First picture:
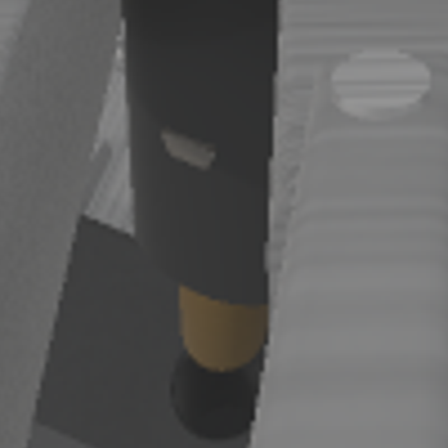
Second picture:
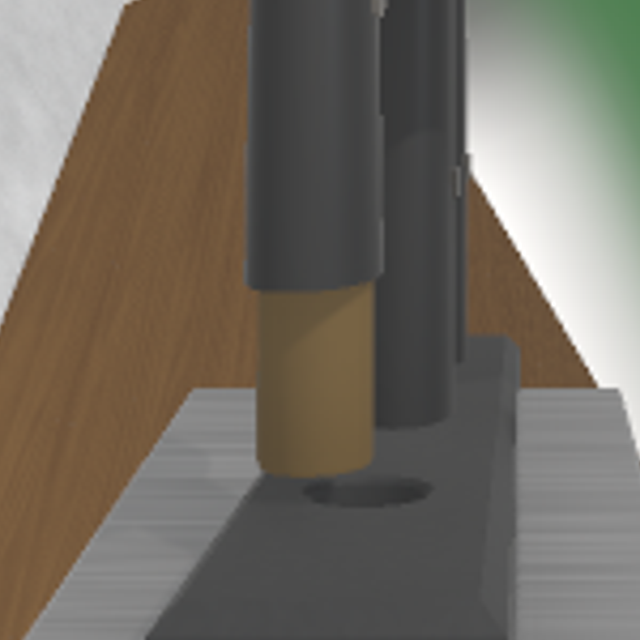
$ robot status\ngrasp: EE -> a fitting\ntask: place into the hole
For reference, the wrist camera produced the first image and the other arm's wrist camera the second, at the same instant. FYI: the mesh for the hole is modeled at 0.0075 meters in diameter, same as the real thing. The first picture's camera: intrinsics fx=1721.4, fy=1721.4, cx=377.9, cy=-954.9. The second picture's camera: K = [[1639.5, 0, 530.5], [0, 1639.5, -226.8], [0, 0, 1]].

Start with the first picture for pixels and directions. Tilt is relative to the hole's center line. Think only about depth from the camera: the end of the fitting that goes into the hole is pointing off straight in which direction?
Toward the camera
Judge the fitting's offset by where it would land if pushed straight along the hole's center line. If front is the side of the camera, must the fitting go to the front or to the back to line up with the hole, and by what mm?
To the front, 3.3 mm.
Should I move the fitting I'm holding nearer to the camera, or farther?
I should move it nearer.
